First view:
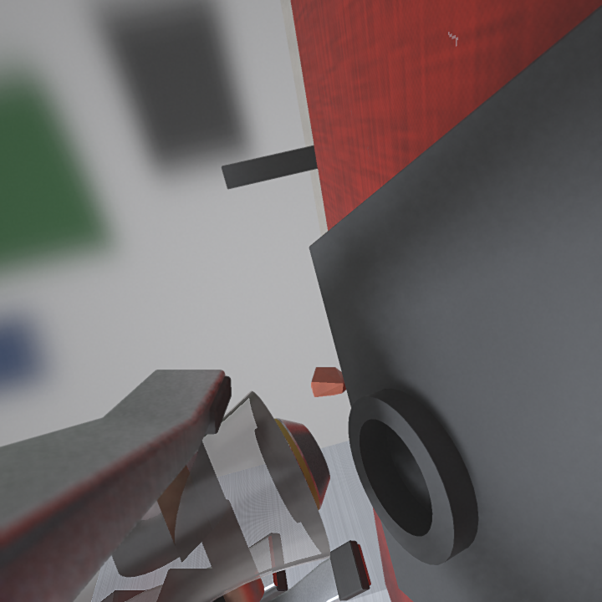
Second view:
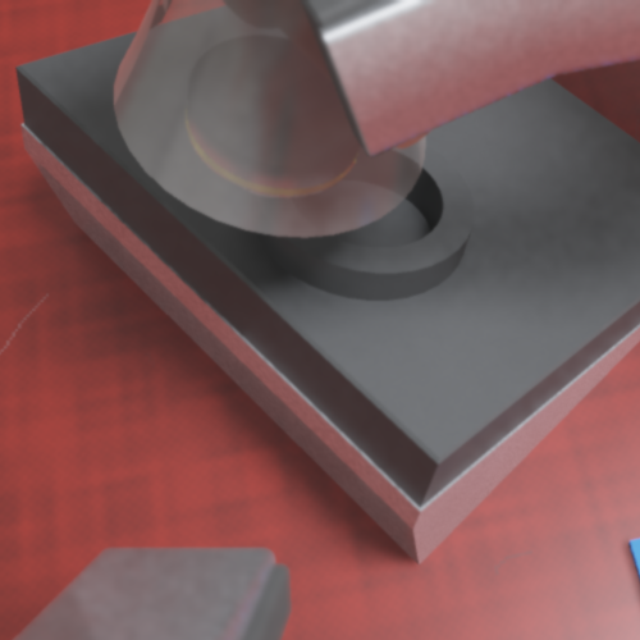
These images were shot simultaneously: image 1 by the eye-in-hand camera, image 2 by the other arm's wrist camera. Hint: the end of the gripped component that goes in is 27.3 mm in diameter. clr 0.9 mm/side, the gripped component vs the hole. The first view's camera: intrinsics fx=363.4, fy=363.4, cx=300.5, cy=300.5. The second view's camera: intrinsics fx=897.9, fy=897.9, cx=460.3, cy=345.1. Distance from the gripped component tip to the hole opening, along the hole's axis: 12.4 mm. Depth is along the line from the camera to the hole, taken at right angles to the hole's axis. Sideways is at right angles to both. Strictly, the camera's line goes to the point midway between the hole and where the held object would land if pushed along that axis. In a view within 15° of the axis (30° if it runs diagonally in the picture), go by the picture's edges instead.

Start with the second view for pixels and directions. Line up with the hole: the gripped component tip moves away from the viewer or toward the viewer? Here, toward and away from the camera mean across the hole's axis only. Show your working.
The second view: tip at [269, 154], hole at [367, 192]
The first view: tip at [313, 451], hole at [391, 474]
Let g be the gap along the axis, d the offset away from the second view's camera, and s the offset to the right in the second view
s ≈ -17.7 mm
In the second view it looks 2.3 mm out along the axis: 0.76 g + 0.65 d + 0.04 s = 2.3
In the first view it looks 17.6 mm out along the axis: 0.89 g - 0.43 d - 0.13 s = 17.6
Solving: g = 12.4 mm, d = -9.9 mm
Answer: away
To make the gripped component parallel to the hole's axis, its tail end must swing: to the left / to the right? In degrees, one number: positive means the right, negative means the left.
-5
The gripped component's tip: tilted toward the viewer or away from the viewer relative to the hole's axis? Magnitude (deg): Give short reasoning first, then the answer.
If it were straight, the gripped component would be seen about 51° from end-on
It's seen about 43° from end-on
Its tail end leans 51 - 43 = 8° toward the viewer, so its tip points away from the viewer
Answer: 8° away
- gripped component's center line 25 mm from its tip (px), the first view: [235, 497]
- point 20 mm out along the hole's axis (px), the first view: [323, 506]
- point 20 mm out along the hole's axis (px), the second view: [386, 103]
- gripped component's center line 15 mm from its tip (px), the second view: [283, 88]
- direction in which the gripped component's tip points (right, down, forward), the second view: [-0.31, 0.50, 0.81]
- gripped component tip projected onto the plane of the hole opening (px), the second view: [263, 210]
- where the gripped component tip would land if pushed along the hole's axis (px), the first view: [349, 437]
